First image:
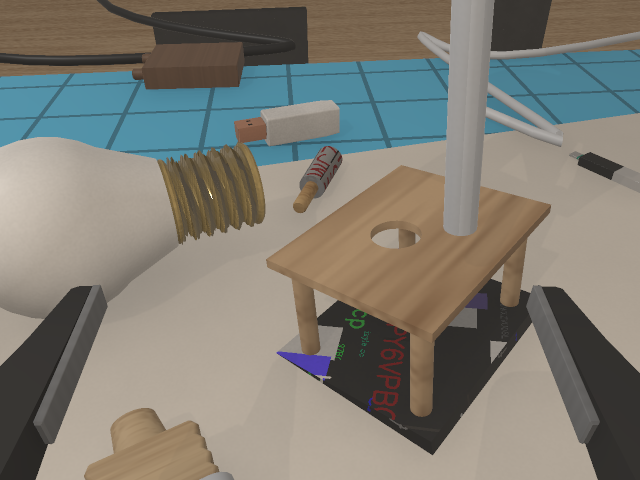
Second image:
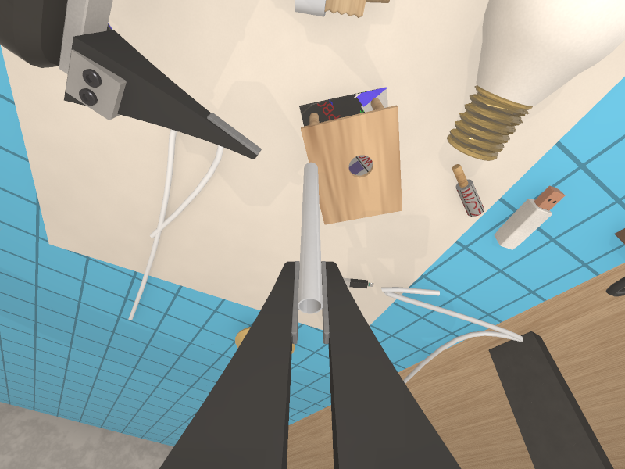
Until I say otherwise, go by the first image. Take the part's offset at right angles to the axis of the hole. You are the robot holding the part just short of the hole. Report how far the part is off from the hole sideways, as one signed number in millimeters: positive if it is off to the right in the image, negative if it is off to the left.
+13 mm
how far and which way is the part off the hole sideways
13 mm right
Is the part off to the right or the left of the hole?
It's off to the right.
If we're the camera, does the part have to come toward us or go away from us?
away from us
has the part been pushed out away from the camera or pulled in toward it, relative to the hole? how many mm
pulled in toward the camera, 23 mm
